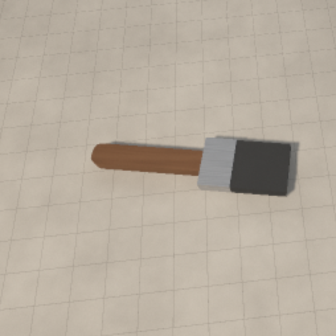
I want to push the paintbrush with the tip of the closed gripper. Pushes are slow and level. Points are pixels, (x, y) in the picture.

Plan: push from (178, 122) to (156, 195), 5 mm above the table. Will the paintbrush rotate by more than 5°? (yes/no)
yes
